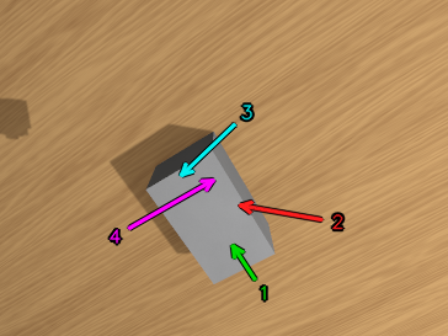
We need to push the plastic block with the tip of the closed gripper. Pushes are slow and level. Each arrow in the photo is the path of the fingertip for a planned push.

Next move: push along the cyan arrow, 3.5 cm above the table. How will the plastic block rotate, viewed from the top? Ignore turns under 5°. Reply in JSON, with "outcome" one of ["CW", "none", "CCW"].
{"outcome": "CCW"}
